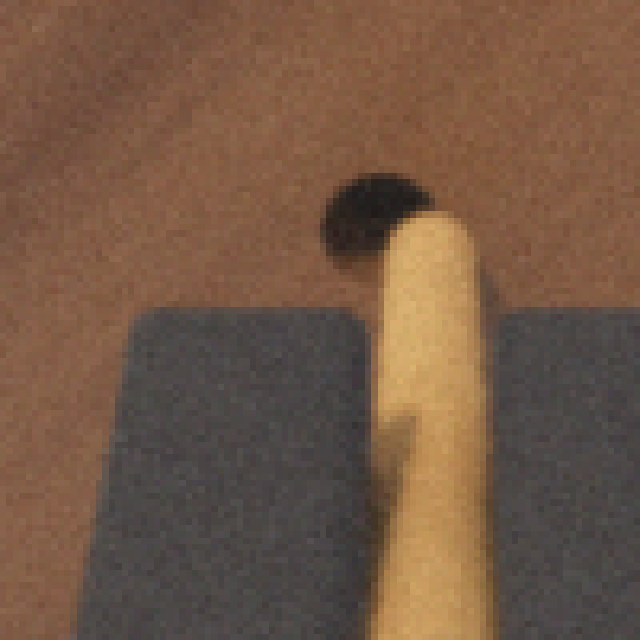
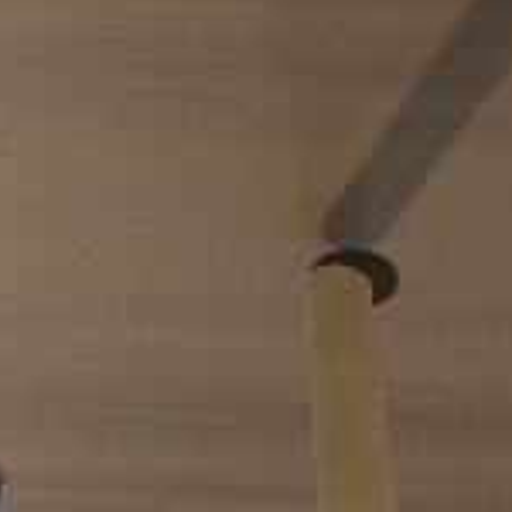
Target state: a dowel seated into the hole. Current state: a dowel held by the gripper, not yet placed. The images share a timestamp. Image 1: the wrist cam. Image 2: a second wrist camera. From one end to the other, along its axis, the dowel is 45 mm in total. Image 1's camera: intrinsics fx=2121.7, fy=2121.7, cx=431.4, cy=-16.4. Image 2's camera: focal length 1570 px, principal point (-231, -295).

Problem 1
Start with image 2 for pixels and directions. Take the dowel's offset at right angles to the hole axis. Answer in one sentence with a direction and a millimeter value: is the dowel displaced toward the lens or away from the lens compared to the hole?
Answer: It is displaced 2.3 mm toward the lens.
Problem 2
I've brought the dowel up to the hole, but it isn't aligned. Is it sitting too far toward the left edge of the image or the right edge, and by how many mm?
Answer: The left edge, 1.1 mm
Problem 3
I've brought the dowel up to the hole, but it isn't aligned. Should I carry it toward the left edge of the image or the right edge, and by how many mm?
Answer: The right edge, 1.1 mm
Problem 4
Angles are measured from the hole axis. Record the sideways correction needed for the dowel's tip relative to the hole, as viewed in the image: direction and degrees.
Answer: Left, 4°
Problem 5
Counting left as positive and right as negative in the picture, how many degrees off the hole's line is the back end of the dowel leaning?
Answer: 4°
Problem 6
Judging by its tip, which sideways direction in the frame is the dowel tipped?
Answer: Right
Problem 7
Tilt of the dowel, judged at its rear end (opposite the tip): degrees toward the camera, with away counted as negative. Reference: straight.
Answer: -4°
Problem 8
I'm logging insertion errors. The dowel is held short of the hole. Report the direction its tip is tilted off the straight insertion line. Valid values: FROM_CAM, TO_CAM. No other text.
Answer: TO_CAM
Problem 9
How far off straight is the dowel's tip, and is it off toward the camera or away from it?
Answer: 4°, toward the camera
